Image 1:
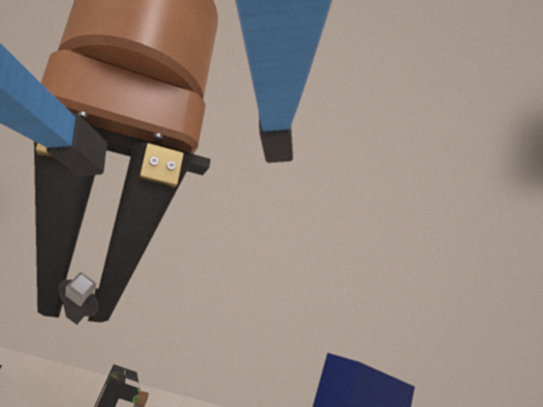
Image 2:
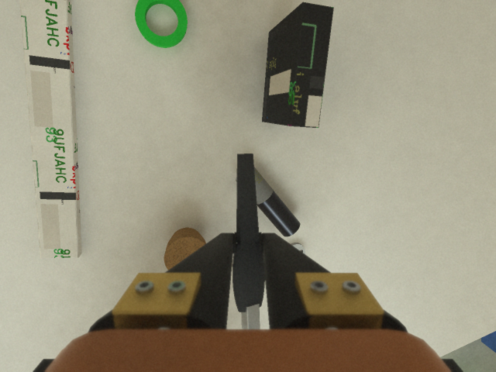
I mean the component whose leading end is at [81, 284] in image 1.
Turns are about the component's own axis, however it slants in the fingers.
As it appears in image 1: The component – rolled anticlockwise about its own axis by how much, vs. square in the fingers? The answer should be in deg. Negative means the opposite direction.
-28
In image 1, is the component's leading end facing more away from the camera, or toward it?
Toward
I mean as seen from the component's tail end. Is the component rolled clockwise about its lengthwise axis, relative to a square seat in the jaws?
No
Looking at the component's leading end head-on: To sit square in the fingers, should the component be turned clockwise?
No
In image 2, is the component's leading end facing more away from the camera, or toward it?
Away
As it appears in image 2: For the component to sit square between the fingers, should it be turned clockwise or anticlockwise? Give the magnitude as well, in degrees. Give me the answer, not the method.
Clockwise, 28 degrees
